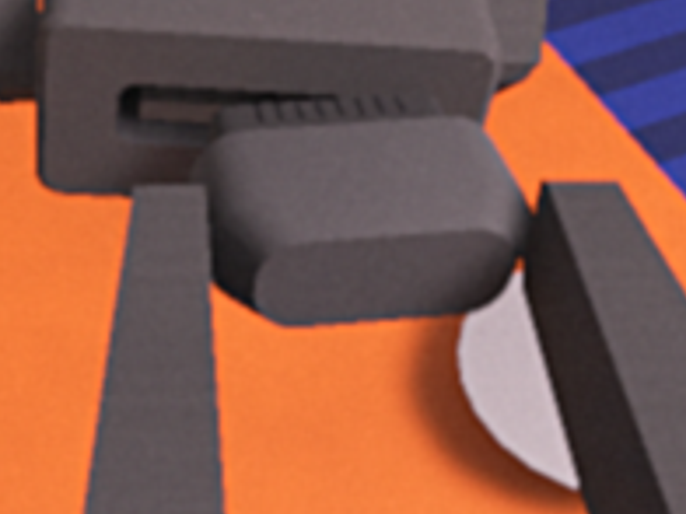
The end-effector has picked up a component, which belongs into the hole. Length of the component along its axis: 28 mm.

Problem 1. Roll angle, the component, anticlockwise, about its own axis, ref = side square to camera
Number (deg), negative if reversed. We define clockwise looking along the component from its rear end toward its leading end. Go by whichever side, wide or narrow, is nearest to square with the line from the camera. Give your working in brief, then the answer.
Across its leading end, its midline runs from x=208, y=137 to x=435, y=121
Square to the camera, that would run from x=216, y=175 to x=431, y=83
So it's rolled about 22° clockwise
Final answer: -22
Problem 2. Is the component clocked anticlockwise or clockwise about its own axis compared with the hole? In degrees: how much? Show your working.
Across its leading end, its midline runs from x=208, y=137 to x=435, y=121
Matched to the hole, that would run from x=208, y=129 to x=434, y=129
So it's rolled about 5° anticlockwise
Final answer: anticlockwise, 5°
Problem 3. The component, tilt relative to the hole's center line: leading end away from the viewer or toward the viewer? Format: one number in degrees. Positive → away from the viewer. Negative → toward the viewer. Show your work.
Leading end at x=322, y=129
20 mm back along its center line: x=365, y=232
If it were straight, that would be at x=341, y=251
The difference has a component of 14.0 px toward the viewer
At about 7.68 px/mm, that's 14.0 / 7.68 = 1.8 mm
Its rear end leans asin(1.8 / 20) = 5° that way, so its leading end points away from the viewer
Final answer: 5
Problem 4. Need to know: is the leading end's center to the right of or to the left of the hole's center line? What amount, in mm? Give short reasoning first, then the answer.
Leading end at x=322, y=129, hole at x=231, y=119
Gap along the axis ≈ 1.7 mm
Pushed straight in, it lands at x=321, y=120
Its miss has a component of 88.8 px to the right
Scale that way ≈ 9.19 px/mm
Offset = 88.8 / 9.19 = 9.7 mm
Final answer: right, 9.7 mm
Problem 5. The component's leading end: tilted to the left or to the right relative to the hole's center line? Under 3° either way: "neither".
left
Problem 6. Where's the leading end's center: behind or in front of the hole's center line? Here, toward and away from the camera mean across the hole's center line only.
behind
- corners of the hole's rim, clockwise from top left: x=118, y=82, x=352, y=96, x=340, y=154, x=114, y=141
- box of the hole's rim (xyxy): [114, 82, 352, 154]
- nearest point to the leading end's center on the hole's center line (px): x=232, y=128
